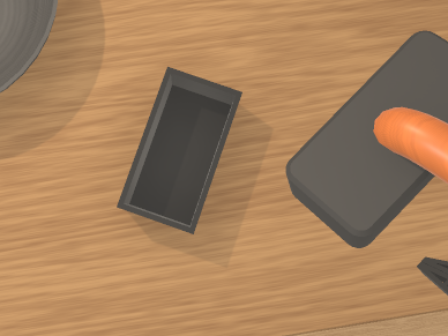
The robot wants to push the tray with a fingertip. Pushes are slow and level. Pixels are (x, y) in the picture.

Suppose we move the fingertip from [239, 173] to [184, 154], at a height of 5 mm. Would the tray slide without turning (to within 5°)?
Yes
